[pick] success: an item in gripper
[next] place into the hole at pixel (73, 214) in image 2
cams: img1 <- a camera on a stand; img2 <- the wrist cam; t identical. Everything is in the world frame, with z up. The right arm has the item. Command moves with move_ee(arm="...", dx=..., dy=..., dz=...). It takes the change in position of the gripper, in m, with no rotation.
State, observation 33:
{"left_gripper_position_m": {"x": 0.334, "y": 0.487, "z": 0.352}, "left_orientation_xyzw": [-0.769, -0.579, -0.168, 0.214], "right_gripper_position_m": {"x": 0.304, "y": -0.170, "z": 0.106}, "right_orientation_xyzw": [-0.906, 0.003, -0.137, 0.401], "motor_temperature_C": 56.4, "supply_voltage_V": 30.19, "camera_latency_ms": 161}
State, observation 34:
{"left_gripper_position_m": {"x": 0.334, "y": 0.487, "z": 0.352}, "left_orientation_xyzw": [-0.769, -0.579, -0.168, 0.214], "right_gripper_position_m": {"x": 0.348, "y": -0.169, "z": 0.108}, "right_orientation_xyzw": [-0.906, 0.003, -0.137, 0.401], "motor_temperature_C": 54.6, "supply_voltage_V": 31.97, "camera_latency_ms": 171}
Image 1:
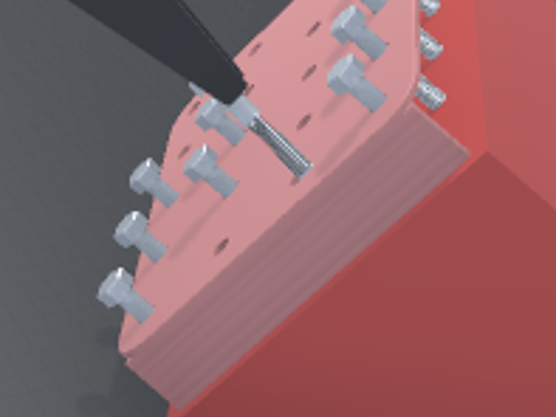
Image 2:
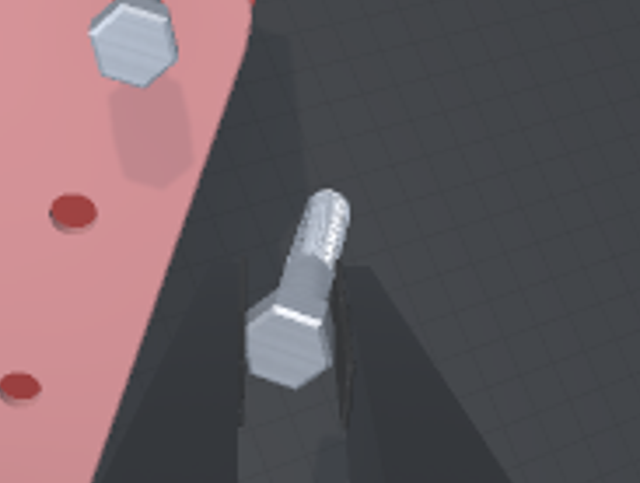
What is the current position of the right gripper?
{"x": 0.348, "y": -0.169, "z": 0.108}
